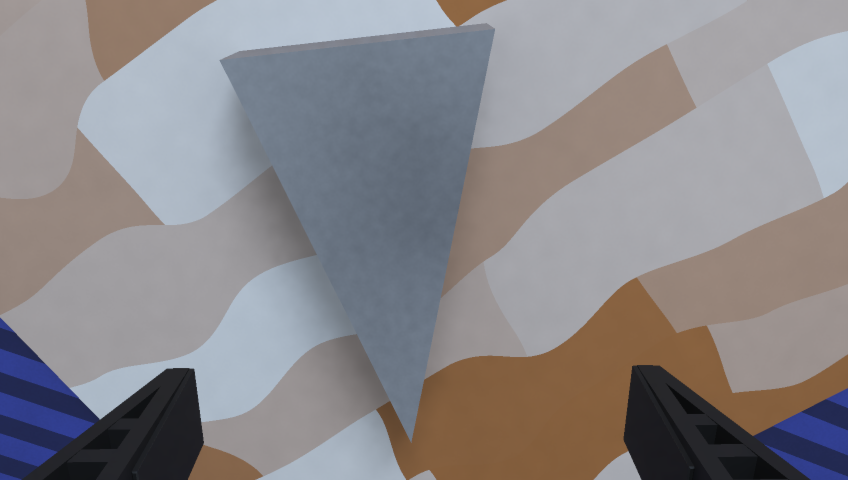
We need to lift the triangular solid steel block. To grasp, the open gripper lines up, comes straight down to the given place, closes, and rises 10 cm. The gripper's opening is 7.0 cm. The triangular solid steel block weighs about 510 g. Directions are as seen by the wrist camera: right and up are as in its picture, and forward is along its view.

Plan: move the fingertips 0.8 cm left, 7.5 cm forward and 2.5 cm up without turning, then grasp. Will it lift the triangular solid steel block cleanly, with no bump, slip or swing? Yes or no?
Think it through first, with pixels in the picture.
Open fingertips: (256, 246) and (517, 245)
Their height above the table: 0.6 cm
Way in: clear.
The fingers overlap it by 1.4 cm from their tips.
Width at the pads: 3.4 cm
Once gripped, the pads press on it about 15° from head-on.
Weight: about 510 g
Center of mass: (379, 185), 1.8 cm horizontally from the middle of where it's gripped
The pads can hold that.
Answer: Yes

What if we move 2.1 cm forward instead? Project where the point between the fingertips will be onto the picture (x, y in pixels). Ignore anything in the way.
(415, 379)

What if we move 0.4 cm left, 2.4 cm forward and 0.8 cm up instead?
(396, 336)

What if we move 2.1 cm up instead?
(414, 277)

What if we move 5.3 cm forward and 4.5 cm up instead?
(417, 166)

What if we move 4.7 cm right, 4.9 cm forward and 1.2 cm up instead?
(620, 302)

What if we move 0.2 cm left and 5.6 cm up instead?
(403, 60)
